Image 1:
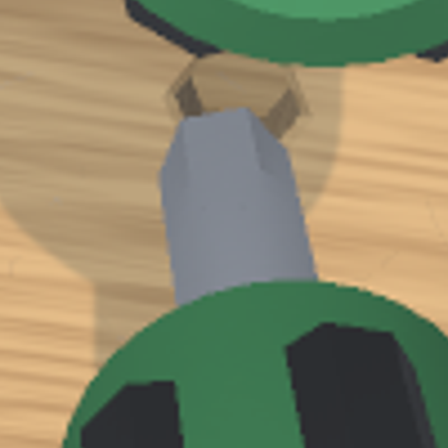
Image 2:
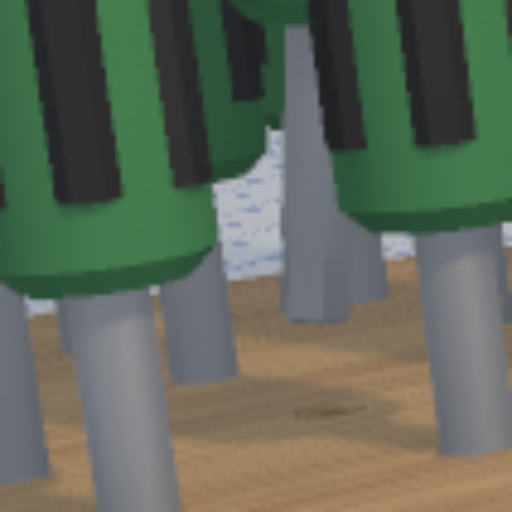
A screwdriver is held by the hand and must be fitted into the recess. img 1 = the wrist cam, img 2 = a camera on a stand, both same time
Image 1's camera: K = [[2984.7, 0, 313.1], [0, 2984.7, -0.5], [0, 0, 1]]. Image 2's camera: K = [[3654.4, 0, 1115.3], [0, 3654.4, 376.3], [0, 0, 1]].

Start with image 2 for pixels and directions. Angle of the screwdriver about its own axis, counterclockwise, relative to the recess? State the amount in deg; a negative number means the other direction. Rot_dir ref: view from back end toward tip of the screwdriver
+18

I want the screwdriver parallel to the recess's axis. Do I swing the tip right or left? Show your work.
Tip at x=315, y=319
20 mm back along its center line: x=319, y=156
If it were straight, that would be at x=293, y=156
The difference has a component of 26.5 px right
At about 8.48 px/mm, that's 26.5 / 8.48 = 3.1 mm
Its back end leans asin(3.1 / 20) = 9° that way, so its tip points left
So: right

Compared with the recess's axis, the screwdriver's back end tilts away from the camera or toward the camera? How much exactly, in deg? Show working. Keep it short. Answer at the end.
If it were straight, the screwdriver would be seen about 81° from end-on
It's seen about 79° from end-on
Its back end leans 81 - 79 = 2° toward the camera, so its tip points away from the camera
So: toward, 2 degrees

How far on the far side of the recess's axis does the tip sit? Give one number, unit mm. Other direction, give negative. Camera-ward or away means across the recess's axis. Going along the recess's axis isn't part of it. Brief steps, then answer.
Image 2: tip at x=315, y=319, recess at x=332, y=409
Image 1: tip at x=222, y=160, recess at x=237, y=107
Let g be the gap along the axis, d the offset away from image 2's camera, and s the offset to the right in image 2
s ≈ -0.6 mm
In image 2 it looks 11.2 mm out along the axis: 0.98 g + 0.18 d = 11.2
In image 1 it looks 3.6 mm out along the axis: 0.31 g - 0.85 d + 0.43 s = 3.6
Solving: g = 11.5 mm, d = -0.3 mm
So: -0.3
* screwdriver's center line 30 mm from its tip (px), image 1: x=265, y=390
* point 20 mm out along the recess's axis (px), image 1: x=229, y=206
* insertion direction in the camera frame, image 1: [0.00, -0.28, 0.96]
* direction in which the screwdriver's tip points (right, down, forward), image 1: [-0.11, -0.38, 0.92]
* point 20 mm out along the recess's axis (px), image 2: x=310, y=248
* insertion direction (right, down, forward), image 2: [0.09, 0.98, 0.19]
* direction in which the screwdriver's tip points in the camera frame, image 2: [-0.07, 0.98, 0.19]
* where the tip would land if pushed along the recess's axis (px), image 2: x=327, y=410
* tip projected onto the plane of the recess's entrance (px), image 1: x=228, y=106
